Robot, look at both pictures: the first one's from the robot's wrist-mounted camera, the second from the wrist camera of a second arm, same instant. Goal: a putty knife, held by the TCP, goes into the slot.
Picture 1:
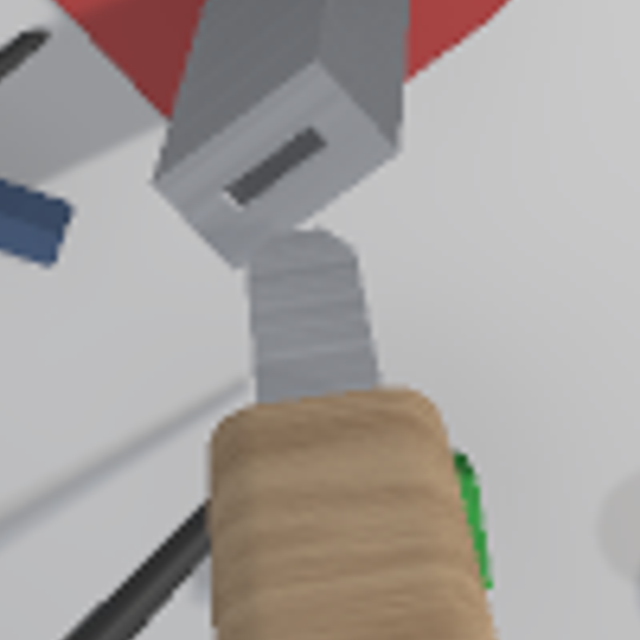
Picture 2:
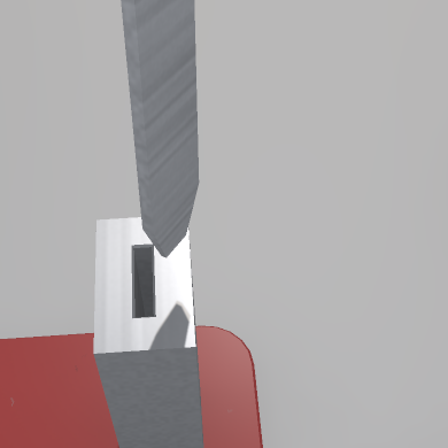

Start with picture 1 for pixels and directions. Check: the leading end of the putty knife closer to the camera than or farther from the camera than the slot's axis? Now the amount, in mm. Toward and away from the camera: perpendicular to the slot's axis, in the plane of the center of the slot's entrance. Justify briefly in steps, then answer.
Picture 1: tip at (297, 234), slot at (274, 168)
Picture 2: tip at (173, 245), slot at (143, 279)
Let g be the gap along the axis, d the offset away from picture 1's camera, and s the offset to the right in picture 1
s ≈ 3.9 mm
In picture 1 it looks 7.1 mm out along the axis: 0.44 g + 0.9 d - 0.02 s = 7.1
In picture 2 it looks 4.4 mm out along the axis: 0.59 g - 0.67 d + 0.46 s = 4.4
Solving: g = 8.7 mm, d = 3.7 mm
Answer: 3.7 mm farther
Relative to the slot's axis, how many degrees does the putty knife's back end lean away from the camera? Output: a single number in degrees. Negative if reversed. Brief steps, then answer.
Tip at (297, 234)
50 mm back along its center line: (325, 440)
If it were straight, that would be at (260, 473)
The difference has a component of 40.7 px closer to the camera
At about 8.8 px/mm, that's 40.7 / 8.8 = 4.6 mm
Its back end leans asin(4.6 / 50) = 5° that way, so its tip points farther from the camera
Answer: -5
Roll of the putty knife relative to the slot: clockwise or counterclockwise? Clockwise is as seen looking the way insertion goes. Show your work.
Across its tip, its midline runs from (273, 237) to (321, 231)
Matched to the slot, that would run from (278, 249) to (315, 219)
So it's rolled about 33° clockwise
Answer: clockwise
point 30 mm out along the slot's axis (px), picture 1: (252, 290)
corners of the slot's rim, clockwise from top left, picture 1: (223, 191), (310, 127), (326, 145), (239, 208)
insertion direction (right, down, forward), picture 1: [0.03, -0.44, 0.90]
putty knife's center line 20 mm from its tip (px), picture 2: (167, 136)
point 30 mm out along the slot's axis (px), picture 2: (122, 145)
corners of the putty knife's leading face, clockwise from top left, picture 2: (181, 233), (186, 235), (166, 258), (161, 255)
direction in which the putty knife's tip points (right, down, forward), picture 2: [-0.01, 0.68, 0.73]
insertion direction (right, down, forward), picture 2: [0.00, 0.57, 0.82]
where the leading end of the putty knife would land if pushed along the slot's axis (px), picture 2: (177, 278)
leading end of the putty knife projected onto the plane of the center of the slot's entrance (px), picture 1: (302, 201)
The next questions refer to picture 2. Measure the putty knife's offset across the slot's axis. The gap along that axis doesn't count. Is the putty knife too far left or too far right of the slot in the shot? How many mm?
Right, 5.3 mm
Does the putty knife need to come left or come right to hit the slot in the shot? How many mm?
Left, 5.3 mm
